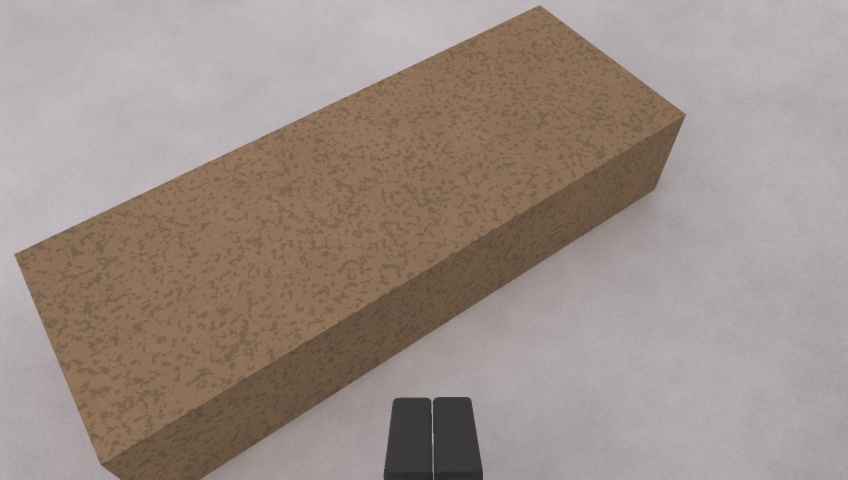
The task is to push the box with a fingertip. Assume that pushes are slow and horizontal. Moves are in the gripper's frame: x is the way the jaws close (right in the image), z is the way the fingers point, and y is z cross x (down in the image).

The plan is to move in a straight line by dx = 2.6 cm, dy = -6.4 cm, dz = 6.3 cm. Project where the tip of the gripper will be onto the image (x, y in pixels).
(529, 105)

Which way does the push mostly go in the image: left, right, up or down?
up

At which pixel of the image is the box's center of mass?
(377, 217)

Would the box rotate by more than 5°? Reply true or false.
true

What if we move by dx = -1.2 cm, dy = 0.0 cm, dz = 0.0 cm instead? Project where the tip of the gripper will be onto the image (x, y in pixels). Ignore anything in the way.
(365, 470)

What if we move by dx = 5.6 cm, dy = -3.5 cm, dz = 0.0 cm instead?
(770, 267)
